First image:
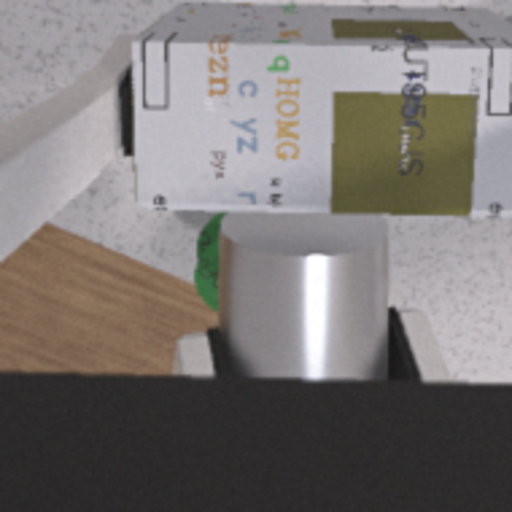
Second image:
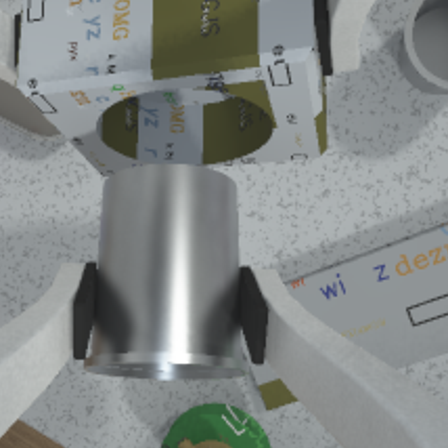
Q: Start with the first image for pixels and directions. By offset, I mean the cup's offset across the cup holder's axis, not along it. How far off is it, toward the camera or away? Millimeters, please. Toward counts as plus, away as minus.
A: -3.8 mm
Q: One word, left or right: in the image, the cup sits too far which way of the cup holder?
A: left
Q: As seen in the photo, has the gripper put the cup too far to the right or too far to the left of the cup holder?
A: It has put it too far to the left.
